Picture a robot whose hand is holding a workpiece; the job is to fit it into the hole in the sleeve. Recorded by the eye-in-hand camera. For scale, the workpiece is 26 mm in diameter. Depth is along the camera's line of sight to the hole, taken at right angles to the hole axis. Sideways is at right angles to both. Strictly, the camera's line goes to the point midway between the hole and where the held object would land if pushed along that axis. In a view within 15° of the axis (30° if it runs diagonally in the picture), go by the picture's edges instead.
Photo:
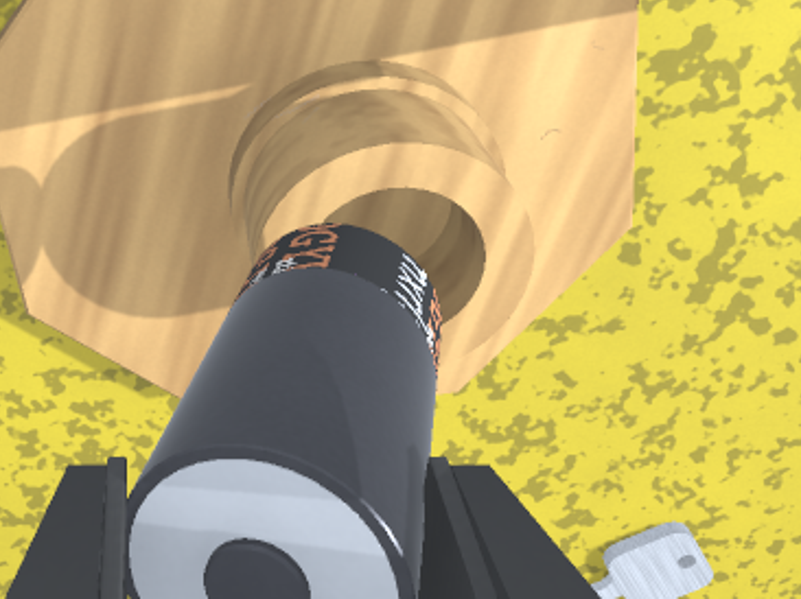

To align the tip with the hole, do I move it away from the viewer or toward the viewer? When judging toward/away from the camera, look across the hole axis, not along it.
Away
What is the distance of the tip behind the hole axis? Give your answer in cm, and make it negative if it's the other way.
-0.4
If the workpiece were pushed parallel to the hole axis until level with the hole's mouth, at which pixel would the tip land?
(326, 265)
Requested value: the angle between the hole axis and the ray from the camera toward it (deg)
36.9 degrees
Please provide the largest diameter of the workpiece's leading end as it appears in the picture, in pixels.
201 px
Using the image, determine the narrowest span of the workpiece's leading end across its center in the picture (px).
172 px
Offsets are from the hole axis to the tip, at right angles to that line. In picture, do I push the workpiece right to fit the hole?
Yes
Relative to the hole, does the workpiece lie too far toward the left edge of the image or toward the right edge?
It lies too far toward the left edge.
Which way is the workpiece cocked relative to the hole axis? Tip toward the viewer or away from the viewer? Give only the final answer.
Away
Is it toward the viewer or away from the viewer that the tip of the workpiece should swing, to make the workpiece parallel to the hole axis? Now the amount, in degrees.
Toward, 15.2 degrees
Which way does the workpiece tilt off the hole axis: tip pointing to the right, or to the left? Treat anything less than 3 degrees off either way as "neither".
Right
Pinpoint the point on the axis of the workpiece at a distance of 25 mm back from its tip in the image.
(308, 418)
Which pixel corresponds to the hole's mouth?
(393, 266)
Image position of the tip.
(340, 313)
